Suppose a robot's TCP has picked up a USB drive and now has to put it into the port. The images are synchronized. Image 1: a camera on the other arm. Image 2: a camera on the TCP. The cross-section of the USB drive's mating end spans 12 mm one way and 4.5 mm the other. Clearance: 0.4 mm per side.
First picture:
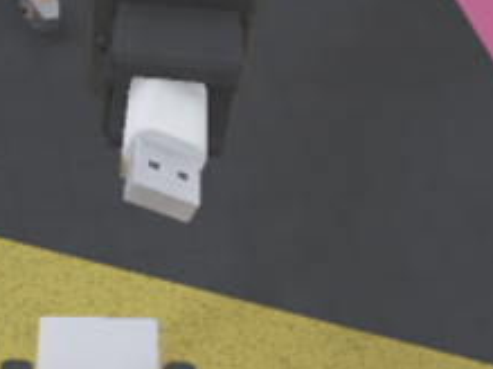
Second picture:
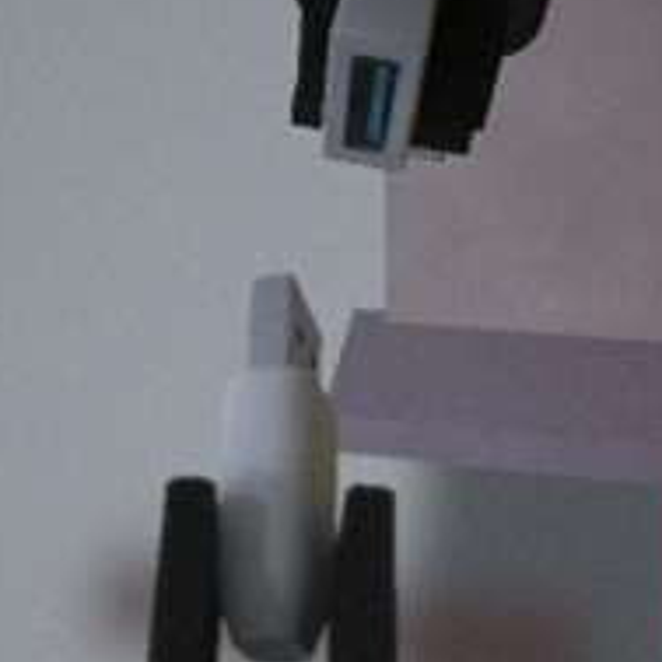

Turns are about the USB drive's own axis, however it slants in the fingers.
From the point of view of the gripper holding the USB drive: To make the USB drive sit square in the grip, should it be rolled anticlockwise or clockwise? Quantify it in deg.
clockwise, 18°
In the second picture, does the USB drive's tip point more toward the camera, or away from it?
away
